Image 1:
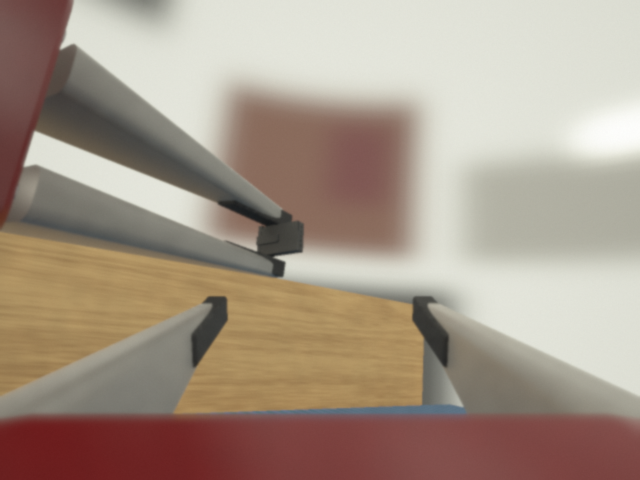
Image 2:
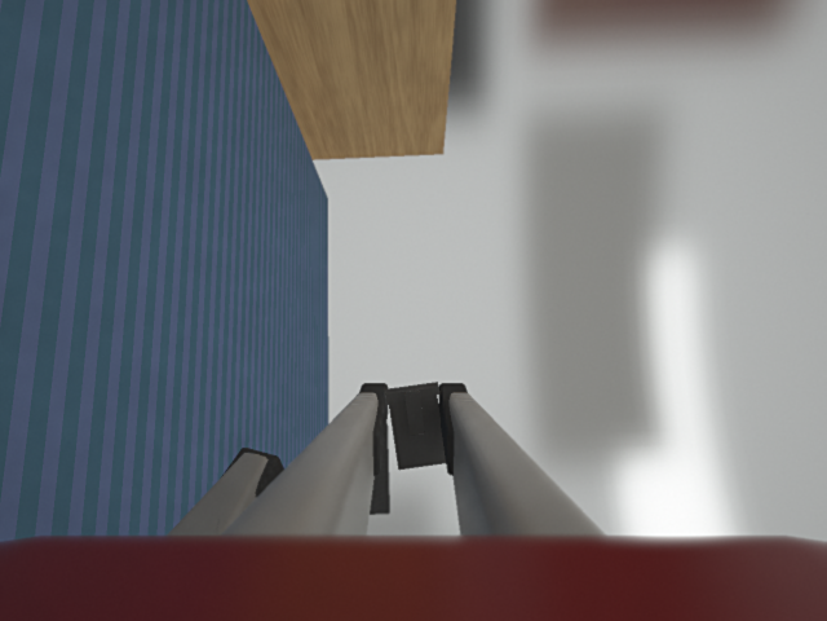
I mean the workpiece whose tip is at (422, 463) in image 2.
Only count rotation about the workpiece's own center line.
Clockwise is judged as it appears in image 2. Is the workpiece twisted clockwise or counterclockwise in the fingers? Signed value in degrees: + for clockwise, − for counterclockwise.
-2
